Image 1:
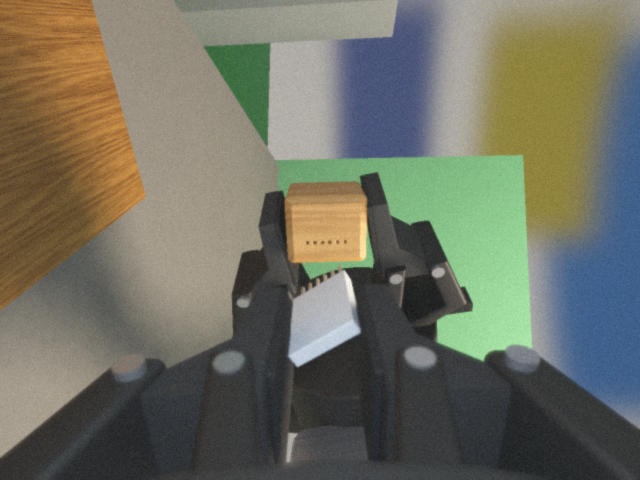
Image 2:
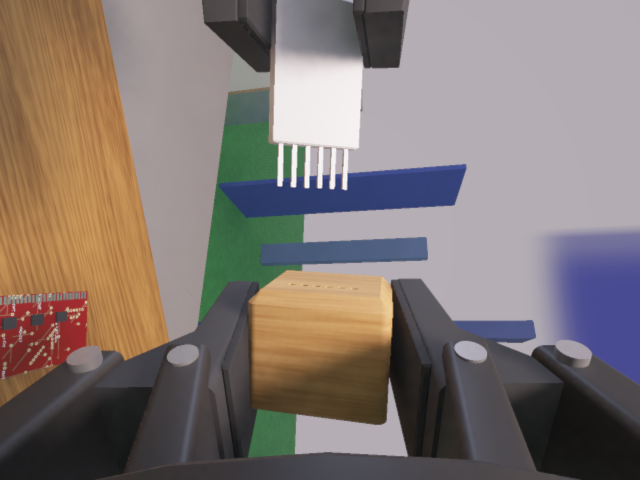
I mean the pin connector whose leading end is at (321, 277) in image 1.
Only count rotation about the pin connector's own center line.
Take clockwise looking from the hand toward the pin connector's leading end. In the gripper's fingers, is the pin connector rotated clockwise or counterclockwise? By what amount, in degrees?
Counterclockwise, 31°

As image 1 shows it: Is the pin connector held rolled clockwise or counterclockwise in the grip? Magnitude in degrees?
Counterclockwise, 31°

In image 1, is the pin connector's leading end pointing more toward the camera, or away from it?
Away

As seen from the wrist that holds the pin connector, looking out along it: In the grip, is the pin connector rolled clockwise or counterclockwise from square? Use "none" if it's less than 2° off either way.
Counterclockwise
